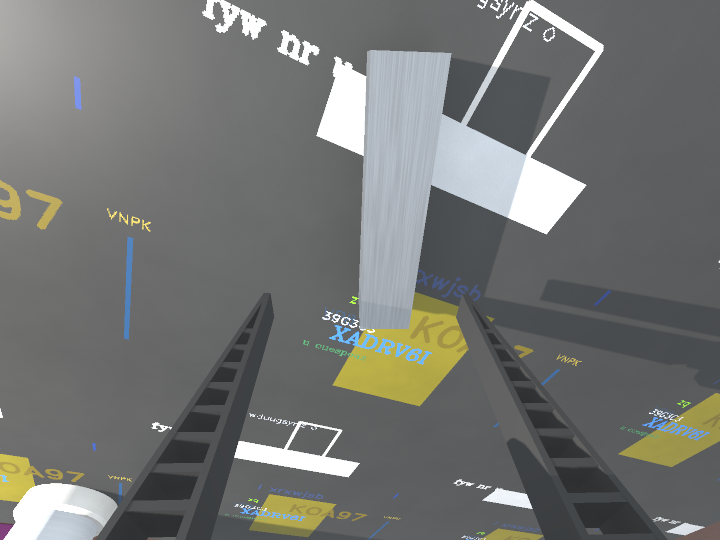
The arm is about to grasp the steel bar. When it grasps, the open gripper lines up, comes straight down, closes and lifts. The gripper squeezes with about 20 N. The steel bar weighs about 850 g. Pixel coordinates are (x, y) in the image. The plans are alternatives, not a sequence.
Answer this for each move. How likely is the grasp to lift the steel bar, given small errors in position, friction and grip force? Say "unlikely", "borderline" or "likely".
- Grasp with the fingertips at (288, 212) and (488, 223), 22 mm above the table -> likely
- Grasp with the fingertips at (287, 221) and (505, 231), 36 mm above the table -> unlikely
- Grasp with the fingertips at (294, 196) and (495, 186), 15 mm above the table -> likely
